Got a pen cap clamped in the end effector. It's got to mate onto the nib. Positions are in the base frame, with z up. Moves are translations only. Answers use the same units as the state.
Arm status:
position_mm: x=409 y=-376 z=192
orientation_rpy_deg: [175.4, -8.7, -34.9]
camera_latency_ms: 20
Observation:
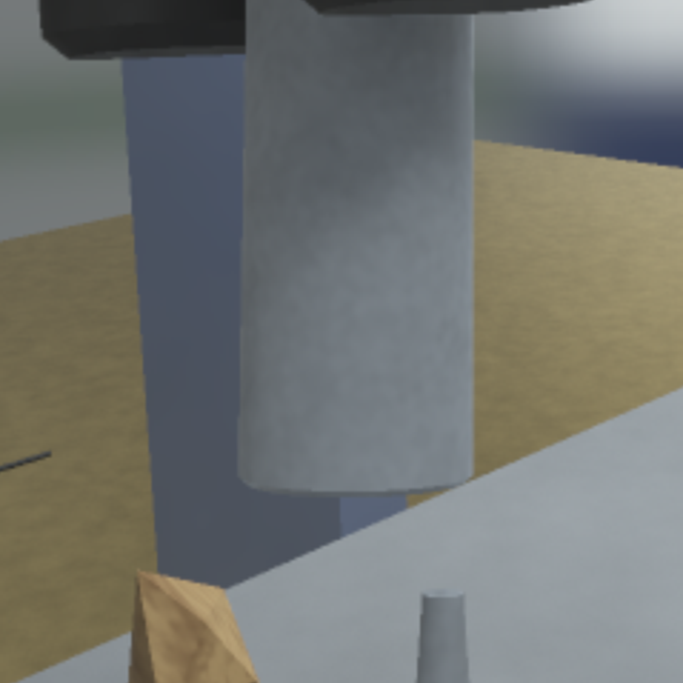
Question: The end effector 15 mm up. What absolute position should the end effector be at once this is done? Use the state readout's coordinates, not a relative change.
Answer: x=409 y=-376 z=207
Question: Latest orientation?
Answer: [175.4, -8.7, -34.9]
